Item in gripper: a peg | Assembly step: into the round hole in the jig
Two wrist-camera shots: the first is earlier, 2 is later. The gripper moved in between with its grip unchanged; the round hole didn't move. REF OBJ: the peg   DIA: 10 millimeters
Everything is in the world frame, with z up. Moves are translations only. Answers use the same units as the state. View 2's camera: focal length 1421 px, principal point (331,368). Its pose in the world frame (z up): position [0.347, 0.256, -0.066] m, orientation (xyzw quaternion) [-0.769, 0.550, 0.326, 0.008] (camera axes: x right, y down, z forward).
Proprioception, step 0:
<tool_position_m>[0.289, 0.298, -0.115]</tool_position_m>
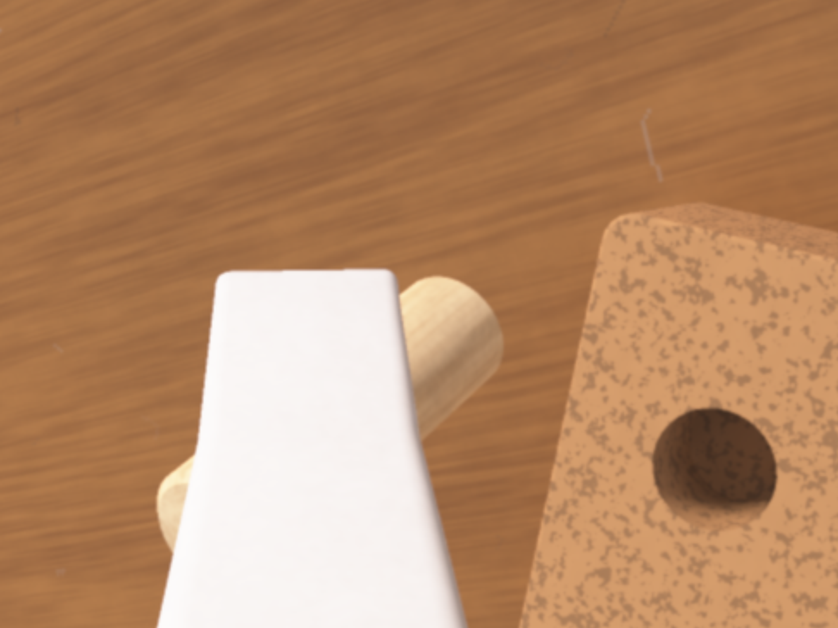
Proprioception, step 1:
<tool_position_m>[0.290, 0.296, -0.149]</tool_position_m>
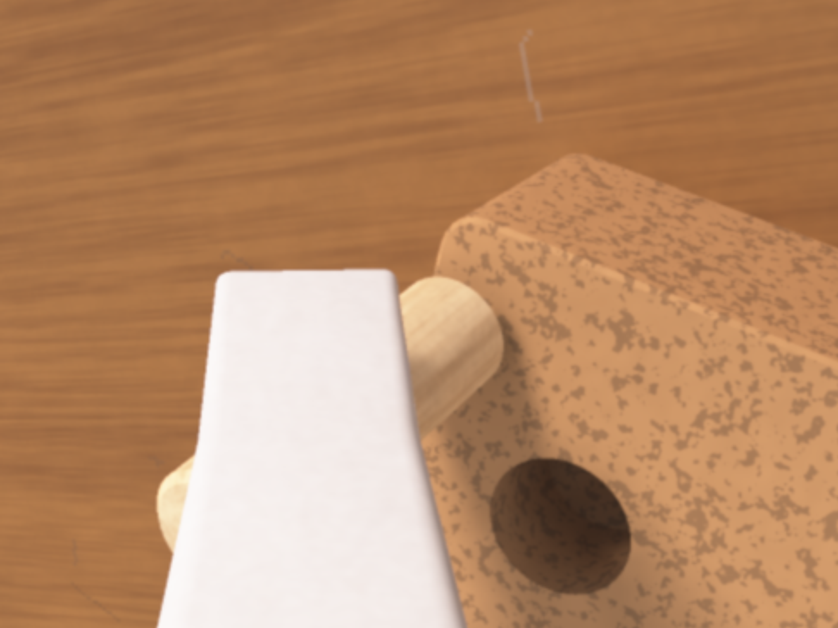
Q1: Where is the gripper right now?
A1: [0.290, 0.296, -0.149]
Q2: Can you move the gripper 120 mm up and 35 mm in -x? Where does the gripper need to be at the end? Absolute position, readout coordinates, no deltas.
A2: [0.255, 0.296, -0.029]
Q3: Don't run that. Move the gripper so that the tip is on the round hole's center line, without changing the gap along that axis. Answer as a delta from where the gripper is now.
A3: [-0.014, -0.013, 0.000]
